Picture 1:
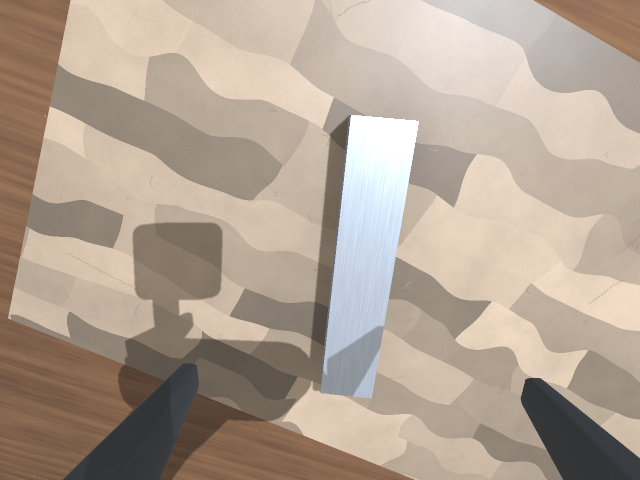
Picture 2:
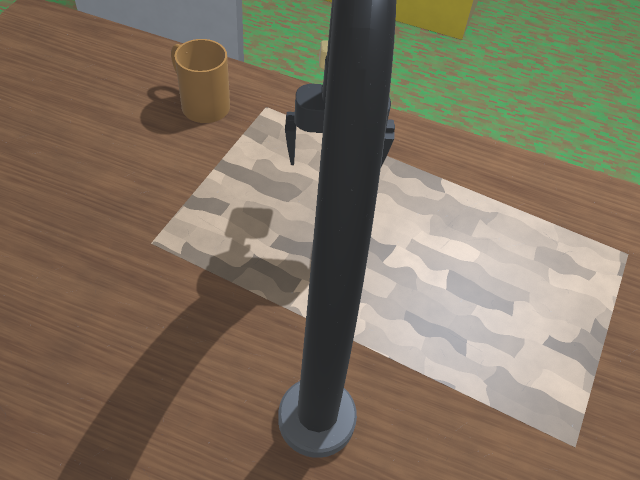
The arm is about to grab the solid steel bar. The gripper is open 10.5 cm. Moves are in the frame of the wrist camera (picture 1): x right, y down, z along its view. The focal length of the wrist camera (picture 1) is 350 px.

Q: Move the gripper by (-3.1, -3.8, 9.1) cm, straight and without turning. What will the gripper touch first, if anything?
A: The solid steel bar
